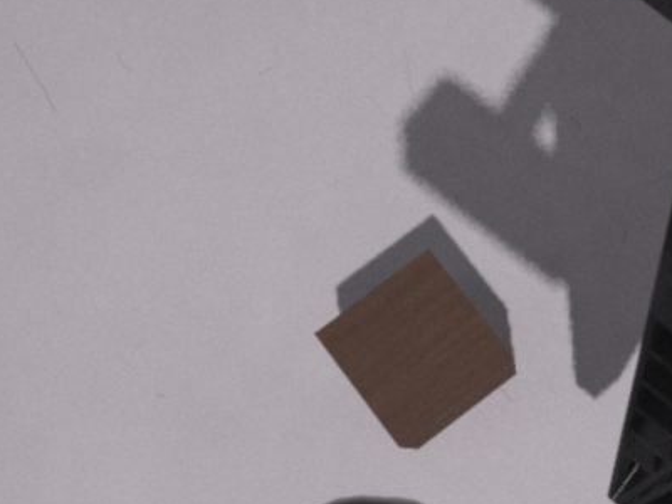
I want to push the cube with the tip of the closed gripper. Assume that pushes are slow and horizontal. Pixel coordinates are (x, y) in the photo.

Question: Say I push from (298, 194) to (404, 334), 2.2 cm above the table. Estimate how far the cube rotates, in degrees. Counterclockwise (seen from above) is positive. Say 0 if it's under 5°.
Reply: 0
